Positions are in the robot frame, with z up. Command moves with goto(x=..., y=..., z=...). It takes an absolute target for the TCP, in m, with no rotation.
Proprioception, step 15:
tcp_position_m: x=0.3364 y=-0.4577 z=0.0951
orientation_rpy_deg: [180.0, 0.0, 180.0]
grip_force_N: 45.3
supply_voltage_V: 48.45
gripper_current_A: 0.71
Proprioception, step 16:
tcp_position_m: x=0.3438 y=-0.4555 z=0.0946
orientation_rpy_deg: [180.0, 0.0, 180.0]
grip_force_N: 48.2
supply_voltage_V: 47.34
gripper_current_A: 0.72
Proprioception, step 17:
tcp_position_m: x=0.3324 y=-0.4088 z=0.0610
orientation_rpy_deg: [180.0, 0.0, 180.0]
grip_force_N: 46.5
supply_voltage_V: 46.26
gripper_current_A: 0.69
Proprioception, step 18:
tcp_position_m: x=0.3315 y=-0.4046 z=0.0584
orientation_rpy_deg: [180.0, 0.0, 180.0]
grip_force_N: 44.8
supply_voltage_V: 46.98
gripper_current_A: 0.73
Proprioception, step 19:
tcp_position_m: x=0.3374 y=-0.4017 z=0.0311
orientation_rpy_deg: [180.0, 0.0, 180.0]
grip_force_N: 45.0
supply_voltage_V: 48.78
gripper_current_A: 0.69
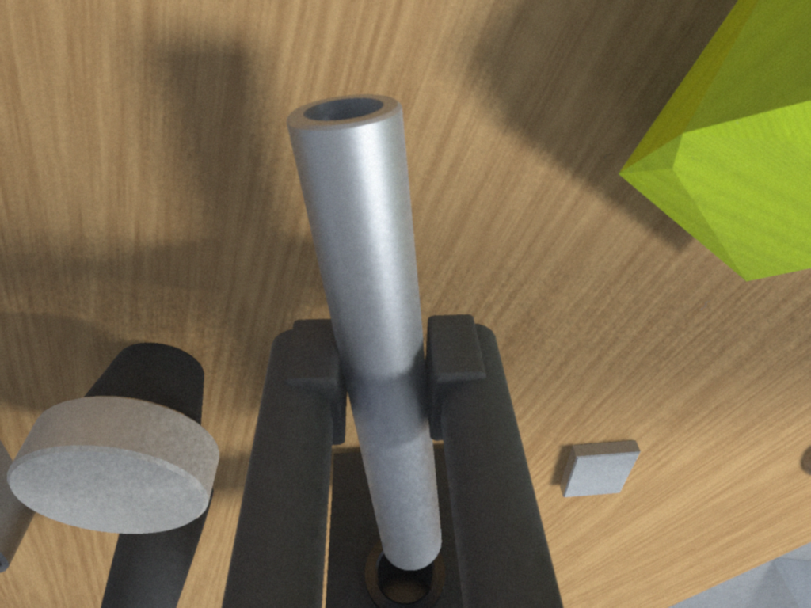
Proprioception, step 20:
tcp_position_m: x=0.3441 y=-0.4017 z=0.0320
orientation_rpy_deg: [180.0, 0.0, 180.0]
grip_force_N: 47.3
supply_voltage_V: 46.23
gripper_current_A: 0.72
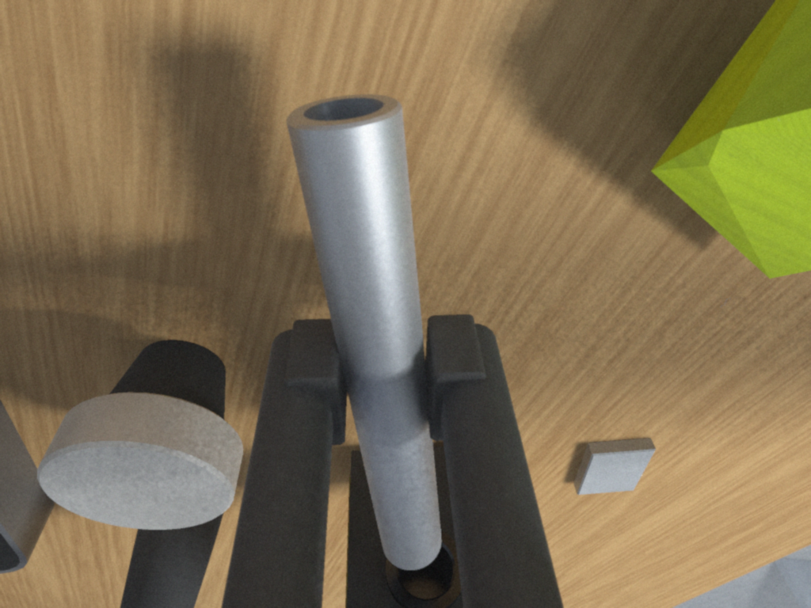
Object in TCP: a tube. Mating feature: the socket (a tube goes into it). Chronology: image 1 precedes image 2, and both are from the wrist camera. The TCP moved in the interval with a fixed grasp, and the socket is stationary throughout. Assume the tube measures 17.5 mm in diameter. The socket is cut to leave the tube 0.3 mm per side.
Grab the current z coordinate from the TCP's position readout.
0.0320 m
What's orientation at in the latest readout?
[180.0, 0.0, 180.0]
